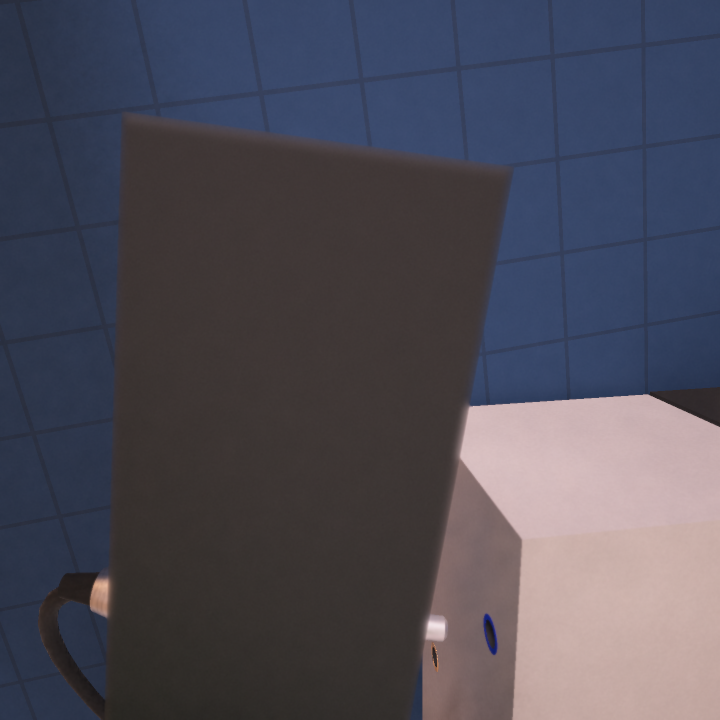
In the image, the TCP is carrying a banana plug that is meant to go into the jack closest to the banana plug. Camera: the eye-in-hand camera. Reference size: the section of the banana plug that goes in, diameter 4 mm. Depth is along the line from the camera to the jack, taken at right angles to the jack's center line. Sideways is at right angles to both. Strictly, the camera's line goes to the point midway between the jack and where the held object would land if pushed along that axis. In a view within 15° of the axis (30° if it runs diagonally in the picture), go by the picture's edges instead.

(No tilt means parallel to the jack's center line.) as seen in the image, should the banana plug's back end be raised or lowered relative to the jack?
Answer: it should be lowered.

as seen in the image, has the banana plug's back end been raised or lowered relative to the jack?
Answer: it's been raised.

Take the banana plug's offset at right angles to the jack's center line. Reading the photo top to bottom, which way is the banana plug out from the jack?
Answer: Toward the top

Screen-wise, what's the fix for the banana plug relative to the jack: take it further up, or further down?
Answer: Take it further down on the screen.

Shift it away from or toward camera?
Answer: Toward

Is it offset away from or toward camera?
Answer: Away

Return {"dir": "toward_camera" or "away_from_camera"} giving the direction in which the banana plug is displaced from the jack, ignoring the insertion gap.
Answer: {"dir": "away_from_camera"}
